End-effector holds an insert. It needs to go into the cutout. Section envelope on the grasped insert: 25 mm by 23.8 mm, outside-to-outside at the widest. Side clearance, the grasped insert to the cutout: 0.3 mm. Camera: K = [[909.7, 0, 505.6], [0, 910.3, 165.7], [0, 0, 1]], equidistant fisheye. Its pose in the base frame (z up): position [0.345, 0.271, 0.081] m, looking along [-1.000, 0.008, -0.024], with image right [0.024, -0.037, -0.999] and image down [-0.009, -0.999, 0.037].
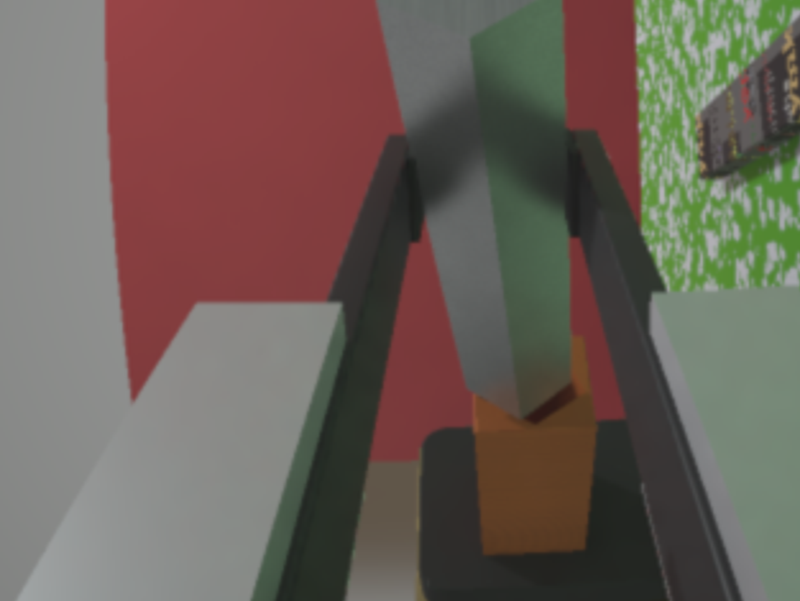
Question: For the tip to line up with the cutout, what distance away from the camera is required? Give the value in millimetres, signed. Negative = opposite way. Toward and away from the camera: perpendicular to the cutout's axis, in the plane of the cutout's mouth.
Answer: 1
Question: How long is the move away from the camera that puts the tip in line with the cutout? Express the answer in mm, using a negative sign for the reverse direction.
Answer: 1
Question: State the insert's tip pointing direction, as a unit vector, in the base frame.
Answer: [-0.78, -0.63, -0.06]
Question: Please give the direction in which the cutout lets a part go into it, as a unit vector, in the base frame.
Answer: [-0.59, -0.81, 0.00]
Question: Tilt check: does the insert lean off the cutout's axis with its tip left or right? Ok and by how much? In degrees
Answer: right, 3°
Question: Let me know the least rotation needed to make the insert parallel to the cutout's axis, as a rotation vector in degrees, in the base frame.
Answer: [-3, 2, 15]
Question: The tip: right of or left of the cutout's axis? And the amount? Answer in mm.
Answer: left, 3 mm
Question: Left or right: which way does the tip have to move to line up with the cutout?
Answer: right
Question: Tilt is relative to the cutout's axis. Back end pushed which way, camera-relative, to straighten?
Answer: Away from the camera.
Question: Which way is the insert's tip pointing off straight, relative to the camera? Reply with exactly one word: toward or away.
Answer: away
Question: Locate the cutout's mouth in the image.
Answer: x=531, y=381
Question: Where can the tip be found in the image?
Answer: x=518, y=370
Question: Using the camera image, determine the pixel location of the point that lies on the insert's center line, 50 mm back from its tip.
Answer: x=503, y=256
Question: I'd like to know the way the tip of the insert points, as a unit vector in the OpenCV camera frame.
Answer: [0.07, 0.63, 0.77]
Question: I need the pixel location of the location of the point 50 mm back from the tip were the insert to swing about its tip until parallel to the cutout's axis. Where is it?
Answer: x=516, y=207
